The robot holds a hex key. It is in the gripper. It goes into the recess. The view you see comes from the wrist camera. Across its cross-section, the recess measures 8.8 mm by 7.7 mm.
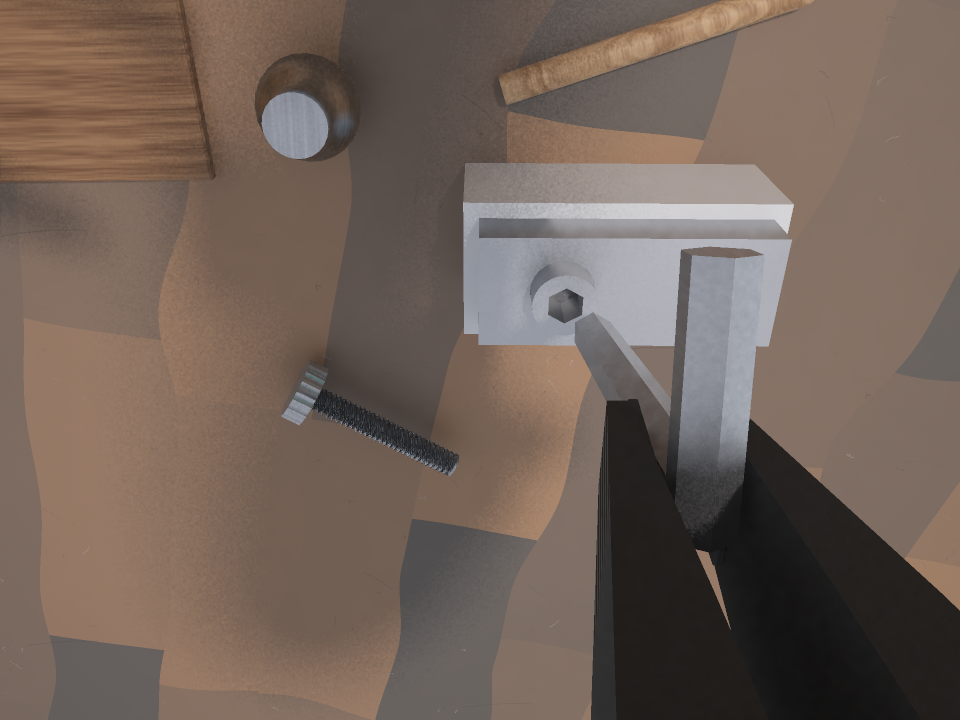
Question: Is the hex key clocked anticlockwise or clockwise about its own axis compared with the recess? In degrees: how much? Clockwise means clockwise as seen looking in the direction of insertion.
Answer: 0°

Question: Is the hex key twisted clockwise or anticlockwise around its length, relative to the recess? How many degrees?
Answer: 0°

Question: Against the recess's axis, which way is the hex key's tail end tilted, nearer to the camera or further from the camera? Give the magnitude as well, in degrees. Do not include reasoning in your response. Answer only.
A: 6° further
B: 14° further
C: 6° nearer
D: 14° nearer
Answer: D

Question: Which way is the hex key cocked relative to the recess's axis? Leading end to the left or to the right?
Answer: left

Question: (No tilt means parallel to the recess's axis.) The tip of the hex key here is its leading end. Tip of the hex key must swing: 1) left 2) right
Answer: 2

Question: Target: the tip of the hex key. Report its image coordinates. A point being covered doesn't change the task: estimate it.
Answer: (592,331)

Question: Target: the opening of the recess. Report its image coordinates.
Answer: (565,306)

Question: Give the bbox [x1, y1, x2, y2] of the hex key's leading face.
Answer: [576, 315, 607, 347]

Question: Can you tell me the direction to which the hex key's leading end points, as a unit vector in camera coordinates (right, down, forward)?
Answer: [-0.02, -0.27, 0.96]

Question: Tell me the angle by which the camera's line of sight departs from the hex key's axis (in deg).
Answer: 16°

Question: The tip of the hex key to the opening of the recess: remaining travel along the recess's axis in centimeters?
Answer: 1.5 cm

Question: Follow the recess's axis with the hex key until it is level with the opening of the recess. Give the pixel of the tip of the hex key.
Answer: (584,299)

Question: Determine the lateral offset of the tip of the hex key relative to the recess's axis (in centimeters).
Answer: 0.4 cm

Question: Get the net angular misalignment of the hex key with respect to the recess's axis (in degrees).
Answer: 15°
